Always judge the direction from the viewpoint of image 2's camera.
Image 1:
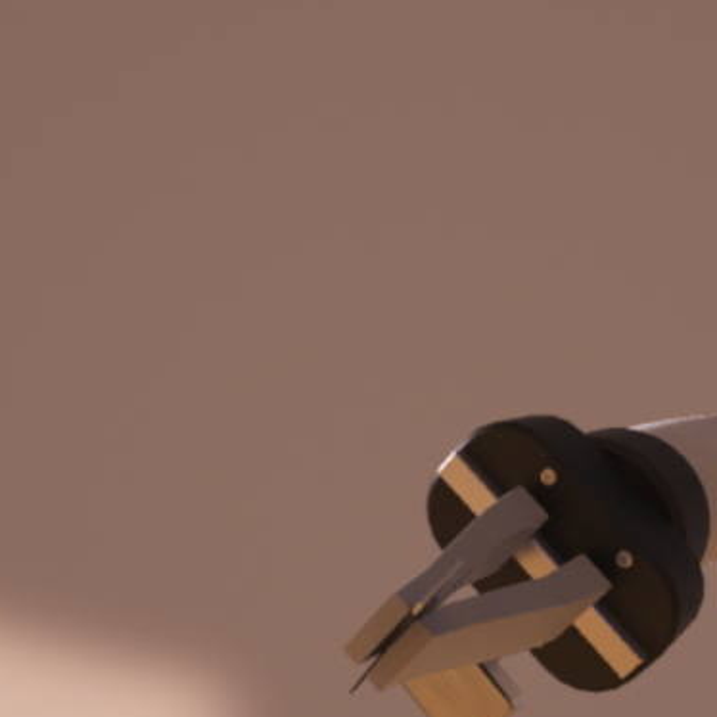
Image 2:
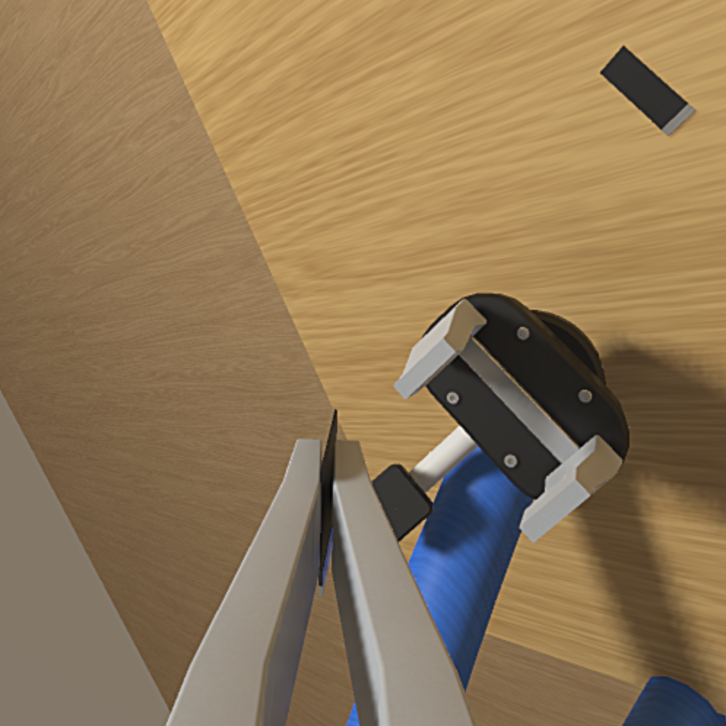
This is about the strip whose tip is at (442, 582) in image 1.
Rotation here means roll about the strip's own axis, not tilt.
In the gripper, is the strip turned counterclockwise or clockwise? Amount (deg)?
9.6° clockwise
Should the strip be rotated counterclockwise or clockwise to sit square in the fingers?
counterclockwise
